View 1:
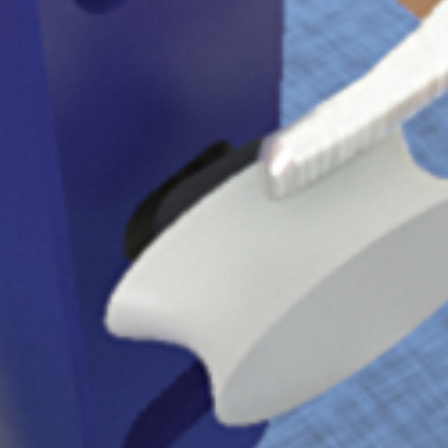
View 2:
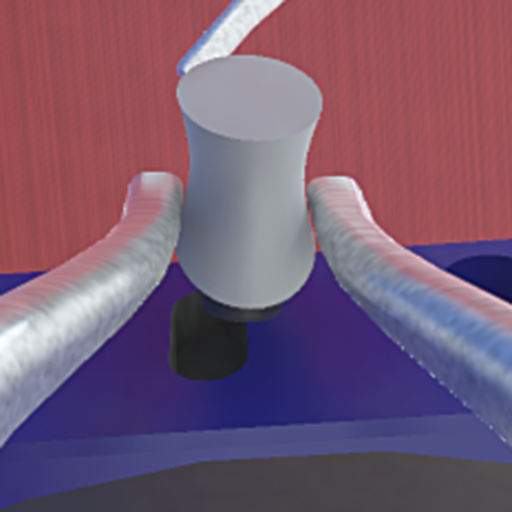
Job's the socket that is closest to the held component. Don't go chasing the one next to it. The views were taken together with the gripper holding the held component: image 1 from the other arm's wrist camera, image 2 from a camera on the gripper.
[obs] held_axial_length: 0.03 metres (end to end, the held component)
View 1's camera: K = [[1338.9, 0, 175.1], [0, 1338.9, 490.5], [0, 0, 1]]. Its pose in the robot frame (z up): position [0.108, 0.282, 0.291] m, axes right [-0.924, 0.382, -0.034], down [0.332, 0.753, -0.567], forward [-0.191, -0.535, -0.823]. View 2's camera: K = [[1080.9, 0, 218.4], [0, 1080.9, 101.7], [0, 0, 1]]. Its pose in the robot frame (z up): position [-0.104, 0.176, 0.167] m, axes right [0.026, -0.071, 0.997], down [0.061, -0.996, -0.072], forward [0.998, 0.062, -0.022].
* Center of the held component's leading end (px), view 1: (218, 194)
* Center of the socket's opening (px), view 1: (180, 201)
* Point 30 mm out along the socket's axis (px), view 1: (351, 304)
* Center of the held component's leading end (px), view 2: (241, 289)
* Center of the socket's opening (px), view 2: (208, 332)
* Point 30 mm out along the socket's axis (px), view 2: (191, 148)
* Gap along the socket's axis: 7.0 mm
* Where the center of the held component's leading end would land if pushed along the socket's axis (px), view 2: (245, 329)
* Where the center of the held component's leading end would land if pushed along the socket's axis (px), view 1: (179, 171)

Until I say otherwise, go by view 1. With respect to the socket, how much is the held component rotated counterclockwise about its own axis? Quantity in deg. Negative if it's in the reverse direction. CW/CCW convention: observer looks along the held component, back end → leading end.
0

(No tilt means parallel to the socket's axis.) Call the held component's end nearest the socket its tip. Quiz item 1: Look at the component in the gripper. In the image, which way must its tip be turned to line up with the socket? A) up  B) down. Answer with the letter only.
B

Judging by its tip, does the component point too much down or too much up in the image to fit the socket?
up

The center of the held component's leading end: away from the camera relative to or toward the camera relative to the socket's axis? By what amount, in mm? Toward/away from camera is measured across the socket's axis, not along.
Toward, 4.2 mm

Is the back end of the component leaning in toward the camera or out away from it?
toward

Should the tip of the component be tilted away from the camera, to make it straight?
No

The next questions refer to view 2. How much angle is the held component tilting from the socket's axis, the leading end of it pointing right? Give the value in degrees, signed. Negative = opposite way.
-6

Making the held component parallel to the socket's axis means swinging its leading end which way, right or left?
Right
